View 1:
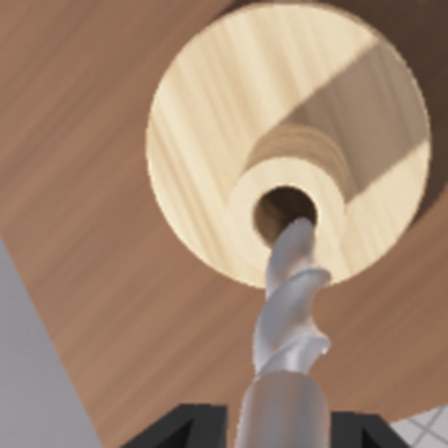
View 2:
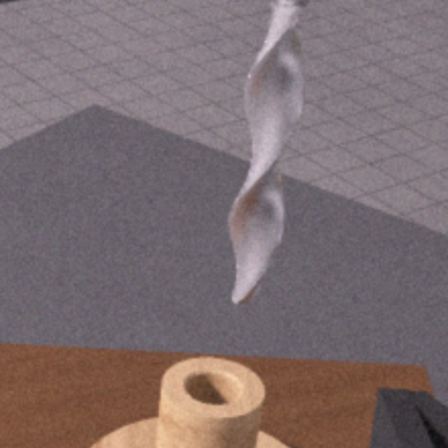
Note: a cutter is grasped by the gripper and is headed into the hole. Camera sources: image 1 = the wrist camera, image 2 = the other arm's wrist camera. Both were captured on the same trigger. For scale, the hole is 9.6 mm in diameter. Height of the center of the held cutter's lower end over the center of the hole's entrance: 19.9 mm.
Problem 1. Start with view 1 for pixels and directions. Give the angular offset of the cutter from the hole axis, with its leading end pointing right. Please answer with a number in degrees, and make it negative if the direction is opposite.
-0.7
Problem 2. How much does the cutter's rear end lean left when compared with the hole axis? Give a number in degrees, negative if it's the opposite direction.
-0.7
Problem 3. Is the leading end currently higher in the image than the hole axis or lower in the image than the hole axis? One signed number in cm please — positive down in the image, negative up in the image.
-0.1
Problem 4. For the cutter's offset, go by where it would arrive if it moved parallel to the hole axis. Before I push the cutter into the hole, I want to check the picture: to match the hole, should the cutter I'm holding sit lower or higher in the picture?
lower
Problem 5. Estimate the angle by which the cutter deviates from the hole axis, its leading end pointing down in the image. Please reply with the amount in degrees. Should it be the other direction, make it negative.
-3.1
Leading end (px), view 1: (301, 248)
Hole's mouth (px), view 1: (286, 218)
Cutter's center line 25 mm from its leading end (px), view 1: (294, 317)
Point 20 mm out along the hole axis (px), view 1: (277, 255)
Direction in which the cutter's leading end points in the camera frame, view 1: [0.05, -0.47, 0.88]
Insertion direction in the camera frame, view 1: [0.06, -0.42, 0.91]
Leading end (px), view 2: (246, 290)
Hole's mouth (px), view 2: (213, 386)
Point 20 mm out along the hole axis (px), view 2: (226, 287)
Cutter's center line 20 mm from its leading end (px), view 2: (261, 181)
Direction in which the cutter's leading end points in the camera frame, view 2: [-0.04, 0.75, 0.66]
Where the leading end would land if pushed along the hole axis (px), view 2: (232, 389)
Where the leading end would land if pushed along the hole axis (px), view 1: (307, 212)
